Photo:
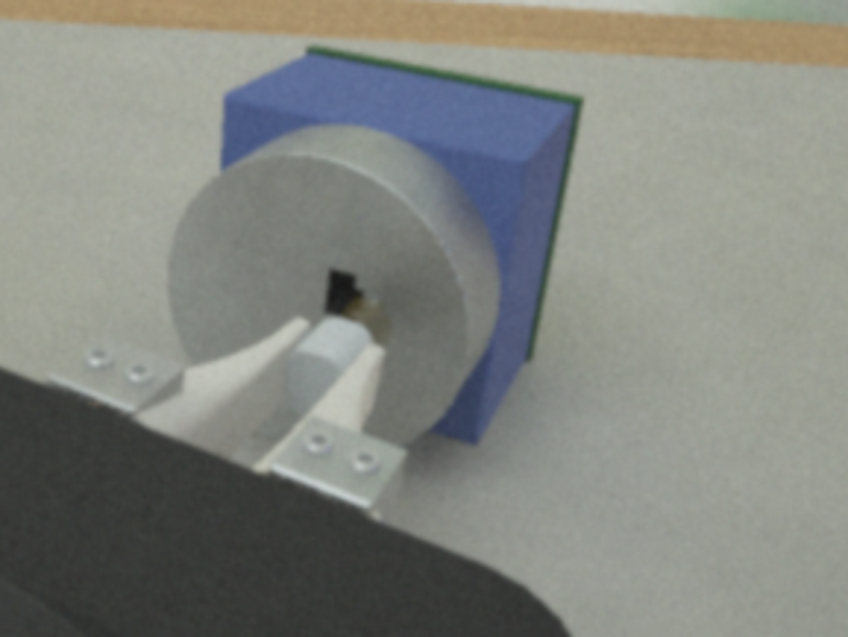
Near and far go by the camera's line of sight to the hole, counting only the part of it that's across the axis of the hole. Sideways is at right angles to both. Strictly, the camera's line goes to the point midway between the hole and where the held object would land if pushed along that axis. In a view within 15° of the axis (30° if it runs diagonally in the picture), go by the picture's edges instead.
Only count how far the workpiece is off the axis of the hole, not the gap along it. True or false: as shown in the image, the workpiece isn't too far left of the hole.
True
